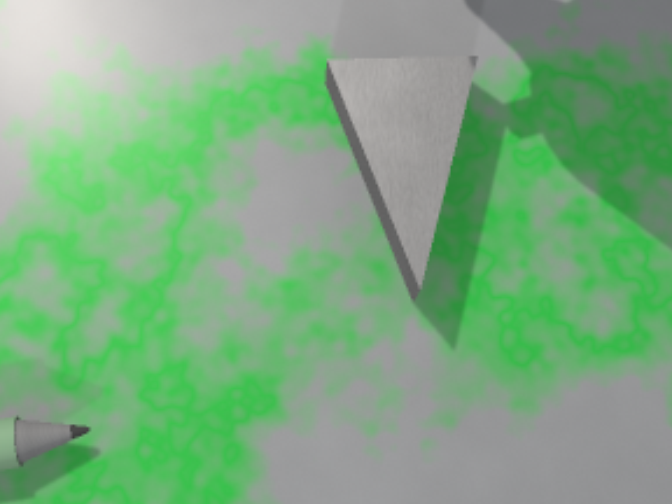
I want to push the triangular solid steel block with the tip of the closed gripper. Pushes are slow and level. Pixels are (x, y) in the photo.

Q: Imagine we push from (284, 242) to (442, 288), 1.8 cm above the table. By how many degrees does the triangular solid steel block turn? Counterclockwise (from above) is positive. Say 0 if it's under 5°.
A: 15
